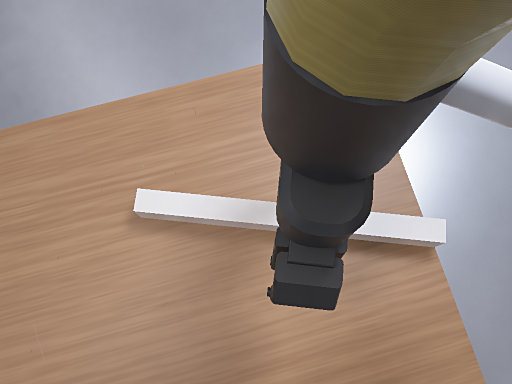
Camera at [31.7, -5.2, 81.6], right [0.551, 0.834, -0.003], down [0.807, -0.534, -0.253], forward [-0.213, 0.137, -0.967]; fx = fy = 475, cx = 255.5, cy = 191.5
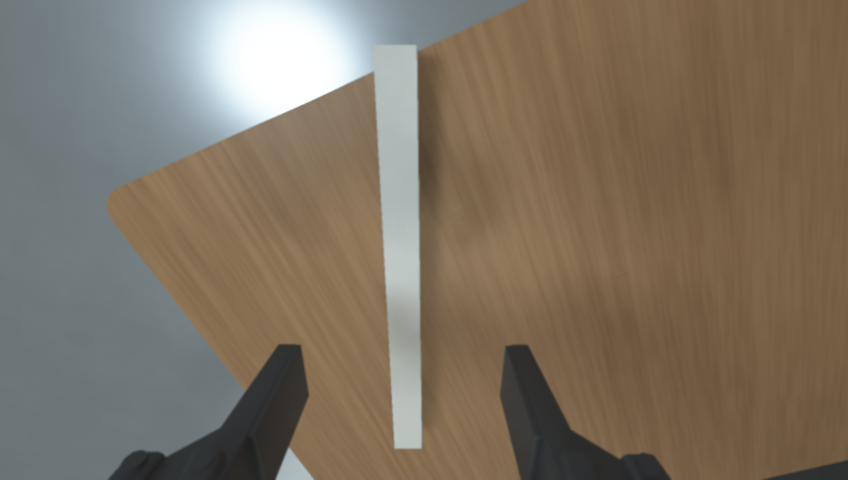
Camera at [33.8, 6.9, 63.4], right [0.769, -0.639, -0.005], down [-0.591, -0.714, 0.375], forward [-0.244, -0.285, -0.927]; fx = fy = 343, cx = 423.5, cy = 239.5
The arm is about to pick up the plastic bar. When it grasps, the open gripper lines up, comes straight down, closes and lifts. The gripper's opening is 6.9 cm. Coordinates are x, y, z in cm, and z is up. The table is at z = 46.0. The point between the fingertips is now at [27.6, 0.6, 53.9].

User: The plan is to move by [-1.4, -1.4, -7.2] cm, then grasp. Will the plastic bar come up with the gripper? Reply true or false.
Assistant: true

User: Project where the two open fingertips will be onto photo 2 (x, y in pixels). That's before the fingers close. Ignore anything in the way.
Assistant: [347, 305] and [468, 305]
